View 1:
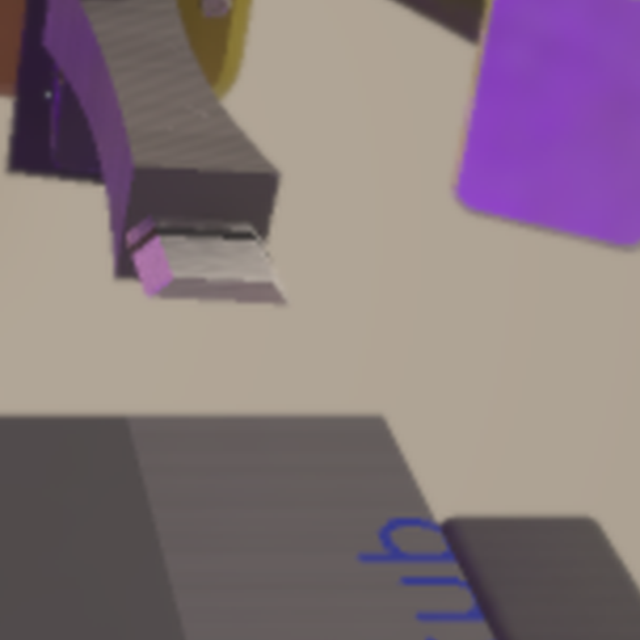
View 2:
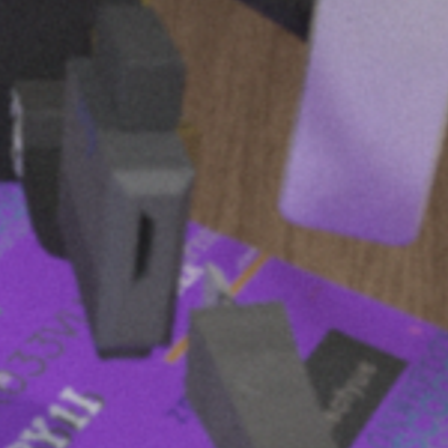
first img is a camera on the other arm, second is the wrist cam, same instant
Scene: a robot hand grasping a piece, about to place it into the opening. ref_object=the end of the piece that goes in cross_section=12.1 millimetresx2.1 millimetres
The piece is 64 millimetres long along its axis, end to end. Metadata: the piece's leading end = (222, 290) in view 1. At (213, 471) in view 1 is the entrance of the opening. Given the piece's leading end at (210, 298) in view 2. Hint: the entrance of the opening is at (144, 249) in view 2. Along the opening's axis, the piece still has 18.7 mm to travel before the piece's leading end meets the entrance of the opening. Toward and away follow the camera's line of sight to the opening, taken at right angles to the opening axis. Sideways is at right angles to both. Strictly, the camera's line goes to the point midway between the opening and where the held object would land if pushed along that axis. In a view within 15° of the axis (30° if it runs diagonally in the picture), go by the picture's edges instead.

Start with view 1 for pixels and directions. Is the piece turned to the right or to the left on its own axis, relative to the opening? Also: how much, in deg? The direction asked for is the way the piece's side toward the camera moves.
4° right
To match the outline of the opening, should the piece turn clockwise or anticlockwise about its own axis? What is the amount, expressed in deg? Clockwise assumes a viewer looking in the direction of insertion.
4° clockwise
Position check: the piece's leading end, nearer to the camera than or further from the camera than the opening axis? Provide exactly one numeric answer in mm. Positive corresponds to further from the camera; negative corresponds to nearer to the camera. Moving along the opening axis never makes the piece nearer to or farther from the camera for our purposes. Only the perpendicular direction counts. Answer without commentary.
-3
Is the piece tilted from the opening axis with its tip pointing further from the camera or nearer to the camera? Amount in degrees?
1° further
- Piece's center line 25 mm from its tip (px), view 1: (166, 153)
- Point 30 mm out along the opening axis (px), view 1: (147, 267)
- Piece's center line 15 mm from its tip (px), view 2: (242, 370)
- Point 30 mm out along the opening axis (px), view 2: (193, 379)
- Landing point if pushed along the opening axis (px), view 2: (177, 223)
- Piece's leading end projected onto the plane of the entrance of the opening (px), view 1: (274, 423)
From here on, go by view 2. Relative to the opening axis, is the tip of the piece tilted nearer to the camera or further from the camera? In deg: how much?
1° nearer
